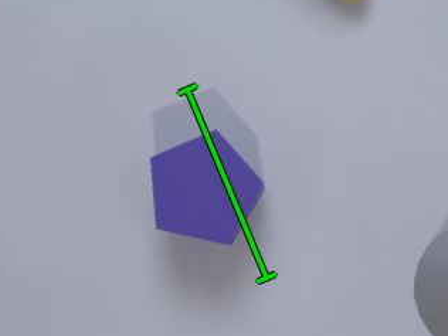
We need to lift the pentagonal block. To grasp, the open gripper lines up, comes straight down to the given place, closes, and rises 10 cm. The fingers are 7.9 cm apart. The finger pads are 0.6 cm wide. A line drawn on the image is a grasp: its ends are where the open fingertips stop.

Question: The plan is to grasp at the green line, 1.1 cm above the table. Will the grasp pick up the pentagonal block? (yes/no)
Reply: yes
